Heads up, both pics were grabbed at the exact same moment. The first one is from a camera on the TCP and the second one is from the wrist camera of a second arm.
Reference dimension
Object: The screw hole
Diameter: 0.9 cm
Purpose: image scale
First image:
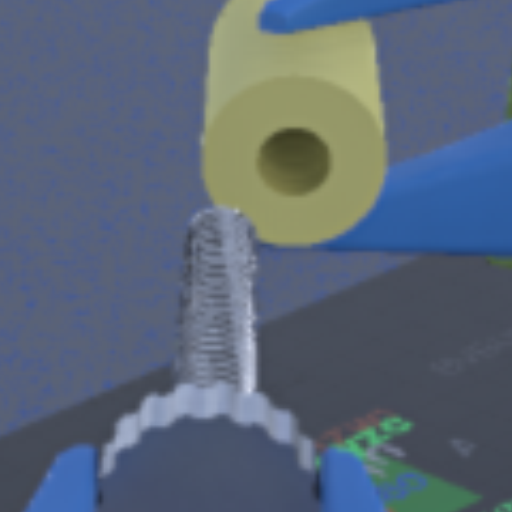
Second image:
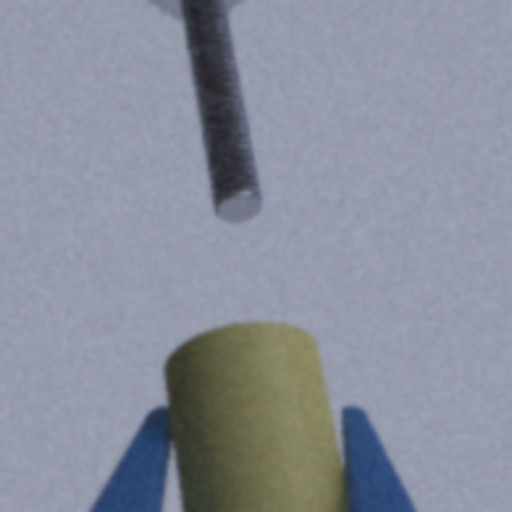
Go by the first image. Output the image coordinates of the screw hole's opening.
(294, 162)
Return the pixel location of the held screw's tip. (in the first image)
(221, 239)
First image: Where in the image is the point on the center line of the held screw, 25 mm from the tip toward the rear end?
(216, 350)
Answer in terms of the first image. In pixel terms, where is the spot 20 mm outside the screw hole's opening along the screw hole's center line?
(295, 233)
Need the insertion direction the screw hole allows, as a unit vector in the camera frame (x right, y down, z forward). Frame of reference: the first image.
[0.02, -0.47, 0.88]
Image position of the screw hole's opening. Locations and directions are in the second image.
(241, 362)
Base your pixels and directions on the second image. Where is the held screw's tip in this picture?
(239, 209)
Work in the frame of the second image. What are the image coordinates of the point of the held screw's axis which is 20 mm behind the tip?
(221, 110)
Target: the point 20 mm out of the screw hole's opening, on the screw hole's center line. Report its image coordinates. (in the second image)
(222, 245)
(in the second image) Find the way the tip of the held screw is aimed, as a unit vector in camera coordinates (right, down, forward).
[0.16, 0.86, -0.49]
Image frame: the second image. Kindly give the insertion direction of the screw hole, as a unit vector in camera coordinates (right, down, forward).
[0.16, 0.86, -0.49]
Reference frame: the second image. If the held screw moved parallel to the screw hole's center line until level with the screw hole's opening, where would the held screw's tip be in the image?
(270, 387)
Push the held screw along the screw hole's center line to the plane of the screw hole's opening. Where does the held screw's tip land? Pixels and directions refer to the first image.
(227, 124)
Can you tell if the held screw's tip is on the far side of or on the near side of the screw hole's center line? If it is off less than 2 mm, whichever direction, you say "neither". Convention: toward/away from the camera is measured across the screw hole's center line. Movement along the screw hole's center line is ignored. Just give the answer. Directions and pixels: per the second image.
far side
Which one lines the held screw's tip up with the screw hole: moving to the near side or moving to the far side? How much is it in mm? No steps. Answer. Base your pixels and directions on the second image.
8.6 mm to the near side
